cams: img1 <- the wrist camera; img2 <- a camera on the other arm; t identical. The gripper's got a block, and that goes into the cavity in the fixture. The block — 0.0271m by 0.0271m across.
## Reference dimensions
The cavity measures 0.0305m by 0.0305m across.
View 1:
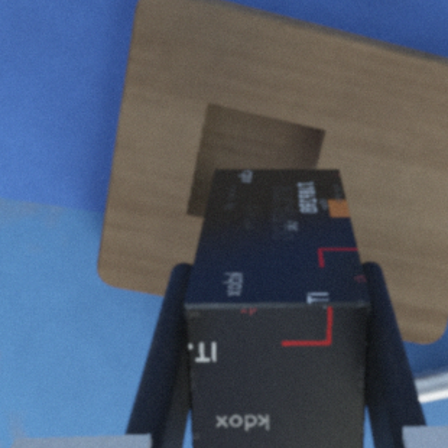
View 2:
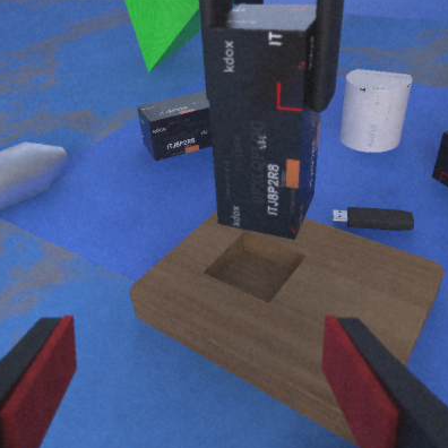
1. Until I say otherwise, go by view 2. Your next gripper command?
Roll the block 12.7° clockwise, as seen from its back end. Move the block 5 mm left and 4 mm to the far side. Then push it straight in.
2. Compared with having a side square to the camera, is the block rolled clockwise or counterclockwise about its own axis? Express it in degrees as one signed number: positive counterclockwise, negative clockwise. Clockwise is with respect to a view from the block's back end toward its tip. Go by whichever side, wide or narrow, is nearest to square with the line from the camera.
-17.1
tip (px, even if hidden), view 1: (277,225)
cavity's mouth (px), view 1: (255,172)
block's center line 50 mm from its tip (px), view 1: (278,333)
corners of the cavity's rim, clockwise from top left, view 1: (207,102), (326,130), (299,237), (185,214)
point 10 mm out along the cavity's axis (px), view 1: (254,185)
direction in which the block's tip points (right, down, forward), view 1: [-0.10, -0.40, 0.91]
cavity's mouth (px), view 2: (255,264)
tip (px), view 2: (267,210)
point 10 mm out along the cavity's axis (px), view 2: (254,245)
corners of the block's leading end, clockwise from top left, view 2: (245,185), (312,196), (293,239), (220,224)
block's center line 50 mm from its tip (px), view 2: (268,72)
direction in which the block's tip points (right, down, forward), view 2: [0.08, 0.80, 0.59]
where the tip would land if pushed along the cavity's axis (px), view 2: (267,271)
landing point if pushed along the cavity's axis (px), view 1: (277,182)
